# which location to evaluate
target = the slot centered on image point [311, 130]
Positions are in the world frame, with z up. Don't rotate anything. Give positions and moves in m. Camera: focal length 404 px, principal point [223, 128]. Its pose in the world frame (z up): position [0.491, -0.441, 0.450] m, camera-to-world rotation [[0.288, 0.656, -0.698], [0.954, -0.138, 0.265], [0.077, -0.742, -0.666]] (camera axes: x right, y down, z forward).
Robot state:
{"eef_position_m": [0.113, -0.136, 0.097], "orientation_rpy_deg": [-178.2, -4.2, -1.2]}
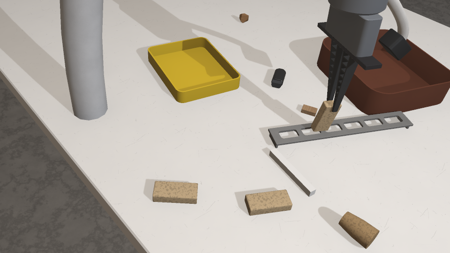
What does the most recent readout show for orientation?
[-178.2, -4.2, -1.2]

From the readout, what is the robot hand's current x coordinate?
0.113 m

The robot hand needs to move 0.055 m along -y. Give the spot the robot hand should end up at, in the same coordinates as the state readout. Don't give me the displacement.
[0.113, -0.191, 0.097]
